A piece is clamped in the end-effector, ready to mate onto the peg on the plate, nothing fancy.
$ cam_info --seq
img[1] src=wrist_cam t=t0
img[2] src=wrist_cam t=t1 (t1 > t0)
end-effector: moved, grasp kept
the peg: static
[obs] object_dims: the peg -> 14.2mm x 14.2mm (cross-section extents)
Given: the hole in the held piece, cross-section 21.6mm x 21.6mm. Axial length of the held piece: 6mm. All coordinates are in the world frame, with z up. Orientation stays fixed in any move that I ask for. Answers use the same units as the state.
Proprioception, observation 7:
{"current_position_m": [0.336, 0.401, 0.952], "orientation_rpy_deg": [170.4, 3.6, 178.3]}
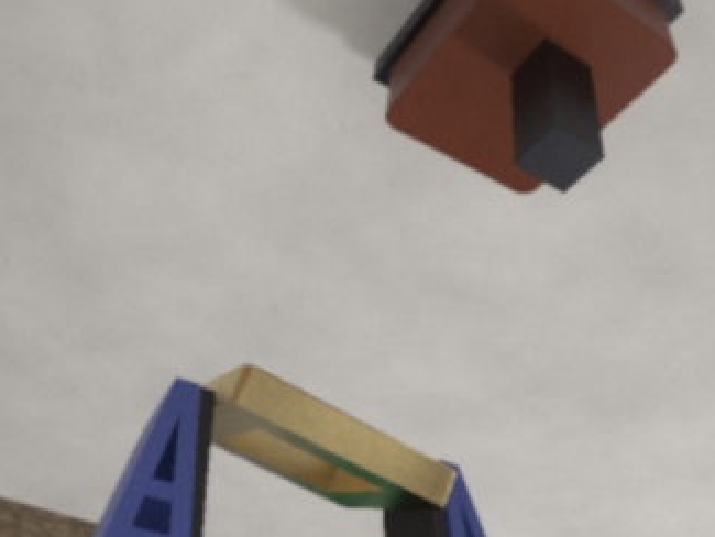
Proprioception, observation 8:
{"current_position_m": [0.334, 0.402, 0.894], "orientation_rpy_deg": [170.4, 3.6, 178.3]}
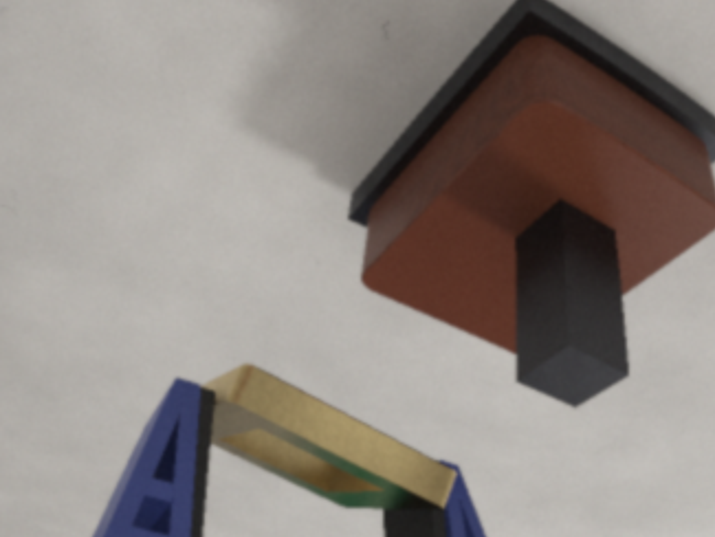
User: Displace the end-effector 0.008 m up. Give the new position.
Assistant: [0.334, 0.402, 0.902]
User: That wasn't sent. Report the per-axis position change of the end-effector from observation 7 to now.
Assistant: [-0.002, 0.001, -0.058]
